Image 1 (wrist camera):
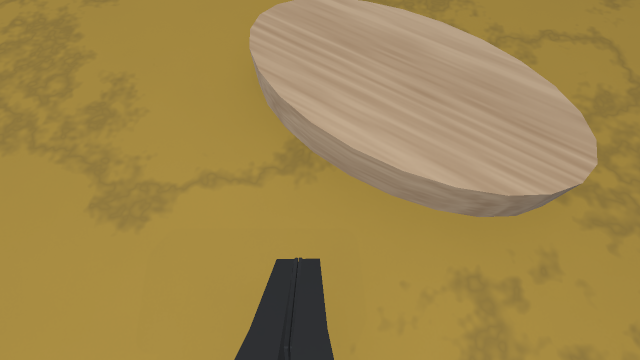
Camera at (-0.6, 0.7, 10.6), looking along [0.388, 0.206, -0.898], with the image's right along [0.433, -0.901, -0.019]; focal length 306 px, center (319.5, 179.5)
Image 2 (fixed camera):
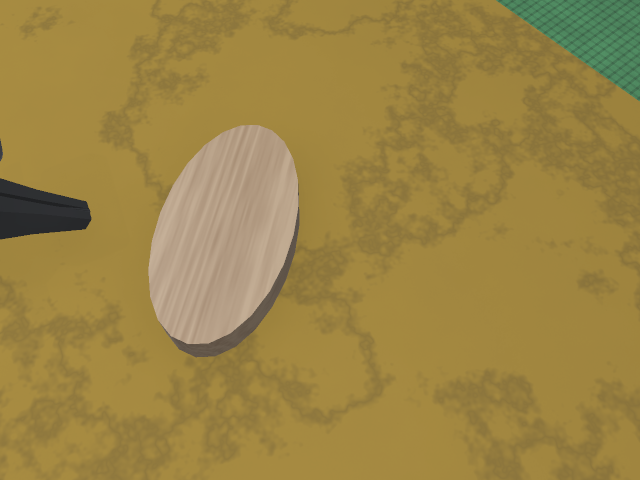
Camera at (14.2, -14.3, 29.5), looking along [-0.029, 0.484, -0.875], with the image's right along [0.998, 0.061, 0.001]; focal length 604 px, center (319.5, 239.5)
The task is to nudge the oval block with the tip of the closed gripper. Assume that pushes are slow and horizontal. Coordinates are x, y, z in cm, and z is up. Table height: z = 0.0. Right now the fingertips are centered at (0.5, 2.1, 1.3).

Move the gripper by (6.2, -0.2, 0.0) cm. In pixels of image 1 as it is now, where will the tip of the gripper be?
(381, 118)

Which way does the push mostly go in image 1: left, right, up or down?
up

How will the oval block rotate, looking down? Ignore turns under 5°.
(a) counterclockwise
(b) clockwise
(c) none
c
